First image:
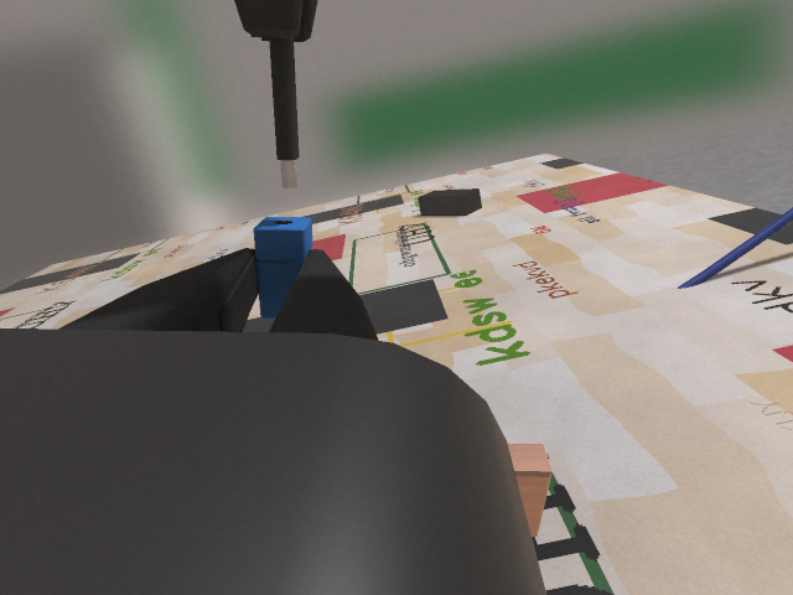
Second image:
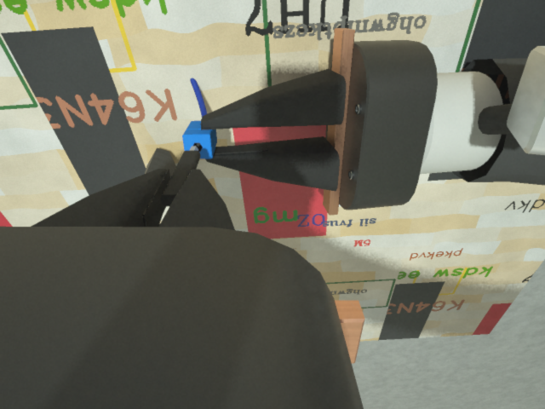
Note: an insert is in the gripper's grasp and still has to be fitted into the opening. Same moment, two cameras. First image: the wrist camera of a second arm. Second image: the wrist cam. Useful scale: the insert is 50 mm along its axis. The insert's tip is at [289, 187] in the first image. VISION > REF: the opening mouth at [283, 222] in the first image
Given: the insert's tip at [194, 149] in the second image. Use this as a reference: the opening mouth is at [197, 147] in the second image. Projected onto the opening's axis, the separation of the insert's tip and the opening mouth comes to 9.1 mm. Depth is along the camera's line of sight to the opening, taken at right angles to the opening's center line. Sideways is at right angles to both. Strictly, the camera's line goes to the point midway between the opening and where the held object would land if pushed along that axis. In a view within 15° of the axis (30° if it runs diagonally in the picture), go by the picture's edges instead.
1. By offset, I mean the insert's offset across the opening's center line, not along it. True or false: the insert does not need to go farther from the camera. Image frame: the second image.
False

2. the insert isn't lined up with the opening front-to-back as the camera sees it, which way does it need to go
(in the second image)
back, away from the camera

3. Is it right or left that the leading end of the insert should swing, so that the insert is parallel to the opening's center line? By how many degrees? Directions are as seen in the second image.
0°

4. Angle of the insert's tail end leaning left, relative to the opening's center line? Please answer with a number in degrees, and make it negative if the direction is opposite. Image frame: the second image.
0

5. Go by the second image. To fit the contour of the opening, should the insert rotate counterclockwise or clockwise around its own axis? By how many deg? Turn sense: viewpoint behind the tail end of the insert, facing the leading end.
counterclockwise, 1°

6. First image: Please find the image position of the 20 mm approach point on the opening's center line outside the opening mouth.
[278, 141]

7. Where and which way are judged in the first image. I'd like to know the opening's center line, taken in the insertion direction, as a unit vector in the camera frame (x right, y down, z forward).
[-0.02, 0.93, 0.36]

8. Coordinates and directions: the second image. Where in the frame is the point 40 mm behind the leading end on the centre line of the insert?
[177, 188]

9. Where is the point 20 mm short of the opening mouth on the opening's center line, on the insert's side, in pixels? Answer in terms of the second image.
[190, 162]

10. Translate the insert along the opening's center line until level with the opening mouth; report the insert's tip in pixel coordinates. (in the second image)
[197, 143]

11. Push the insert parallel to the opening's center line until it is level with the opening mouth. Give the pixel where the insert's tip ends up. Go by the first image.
[291, 222]
